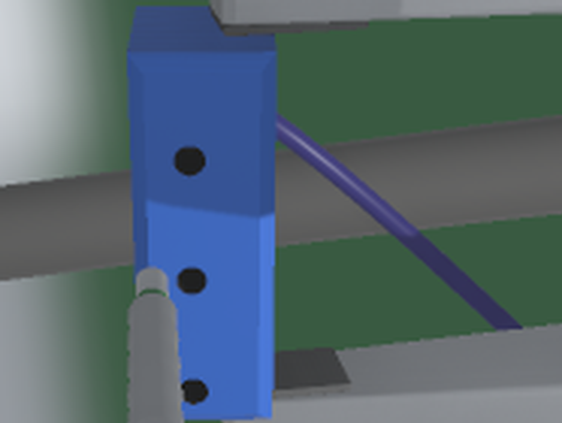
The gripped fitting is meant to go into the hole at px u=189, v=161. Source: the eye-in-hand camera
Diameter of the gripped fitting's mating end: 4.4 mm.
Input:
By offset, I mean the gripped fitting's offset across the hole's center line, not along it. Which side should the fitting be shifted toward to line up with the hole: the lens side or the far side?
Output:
the lens side
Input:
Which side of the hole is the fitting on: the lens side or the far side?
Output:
the far side
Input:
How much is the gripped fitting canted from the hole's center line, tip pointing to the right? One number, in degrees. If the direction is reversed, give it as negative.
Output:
-3
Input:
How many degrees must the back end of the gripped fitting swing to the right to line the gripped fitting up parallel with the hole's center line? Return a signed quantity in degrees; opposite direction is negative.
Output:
-3
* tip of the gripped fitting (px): (151, 281)
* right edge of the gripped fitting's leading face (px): (167, 282)
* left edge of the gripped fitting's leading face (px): (135, 280)
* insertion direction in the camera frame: [0.02, -0.43, 0.90]
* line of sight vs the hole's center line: 22°
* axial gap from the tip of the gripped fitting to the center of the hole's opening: 26 mm
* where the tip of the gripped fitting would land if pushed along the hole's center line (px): (158, 204)
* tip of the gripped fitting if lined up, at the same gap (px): (186, 233)
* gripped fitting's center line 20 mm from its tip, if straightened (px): (144, 354)
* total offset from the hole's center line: 9 mm
